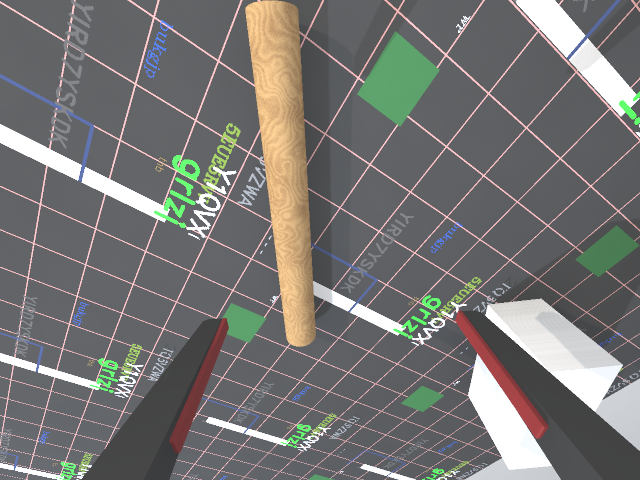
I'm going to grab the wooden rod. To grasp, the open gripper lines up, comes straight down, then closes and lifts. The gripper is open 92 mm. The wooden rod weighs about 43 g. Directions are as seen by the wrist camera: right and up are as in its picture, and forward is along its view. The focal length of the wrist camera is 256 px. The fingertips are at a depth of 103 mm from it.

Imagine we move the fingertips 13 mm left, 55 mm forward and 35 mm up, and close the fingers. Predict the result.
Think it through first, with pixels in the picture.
Open fingertips: (238, 236) and (387, 232)
Their height above the table: 9 mm
Way in: clear.
The fingers overlap it by 13 mm from their tips.
Width at the pads: 21 mm
Once gripped, the pads press on it head-on.
Weight: about 43 g
Center of mass: (290, 217), 12 mm horizontally from the middle of where it's gripped
The pads can hold that.
Answer: It's held firmly, and lifts cleanly.
